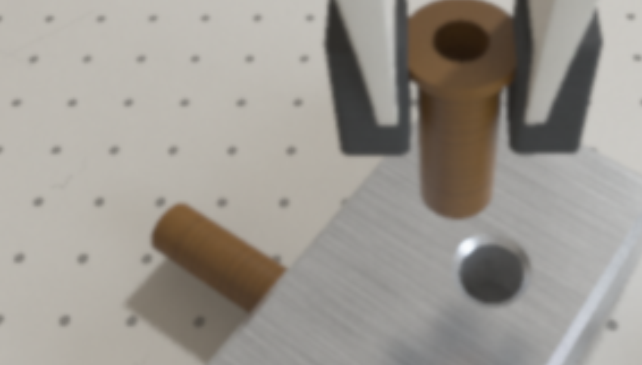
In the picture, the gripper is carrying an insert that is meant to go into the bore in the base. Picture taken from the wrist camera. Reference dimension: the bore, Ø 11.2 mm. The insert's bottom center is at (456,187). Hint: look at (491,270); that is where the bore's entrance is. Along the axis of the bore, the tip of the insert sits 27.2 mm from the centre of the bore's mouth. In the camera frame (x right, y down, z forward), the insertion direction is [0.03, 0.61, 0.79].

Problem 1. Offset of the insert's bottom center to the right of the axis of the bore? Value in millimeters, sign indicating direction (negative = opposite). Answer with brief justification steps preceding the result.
Bottom at (456,187), bore at (491,270)
Gap along the axis ≈ 27.2 mm
Pushed straight in, it lands at (456,270)
Its miss has a component of 34.7 px to the left
Scale that way ≈ 5.92 px/mm
Offset = 34.7 / 5.92 = 5.9 mm
So: -5.9
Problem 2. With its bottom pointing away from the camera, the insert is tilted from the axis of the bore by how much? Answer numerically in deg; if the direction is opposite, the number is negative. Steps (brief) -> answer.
Bottom at (456,187)
30 mm back along its center line: (460,48)
If it were straight, that would be at (456,53)
The difference has a component of 4.8 px further from the camera
At about 6.54 px/mm, that's 4.8 / 6.54 = 0.7 mm
Its tail end leans asin(0.7 / 30) = 1° that way, so its bottom points nearer to the camera
So: -1
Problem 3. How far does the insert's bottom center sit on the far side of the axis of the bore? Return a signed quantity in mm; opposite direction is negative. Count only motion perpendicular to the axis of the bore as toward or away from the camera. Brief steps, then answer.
Bottom at (456,187), bore at (491,270)
Gap along the axis ≈ 27.2 mm
Pushed straight in, it lands at (456,270)
Its miss has a component of 2.1 px nearer to the camera
Scale that way ≈ 5.43 px/mm
Offset = 2.1 / 5.43 = 0.4 mm
So: -0.4
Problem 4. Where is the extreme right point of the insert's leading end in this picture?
(493,189)
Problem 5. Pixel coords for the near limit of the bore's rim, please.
(490,301)
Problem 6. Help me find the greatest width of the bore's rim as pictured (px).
66 px
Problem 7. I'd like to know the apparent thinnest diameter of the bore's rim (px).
60 px
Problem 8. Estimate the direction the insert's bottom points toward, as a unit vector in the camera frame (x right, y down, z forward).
[0.01, 0.63, 0.78]
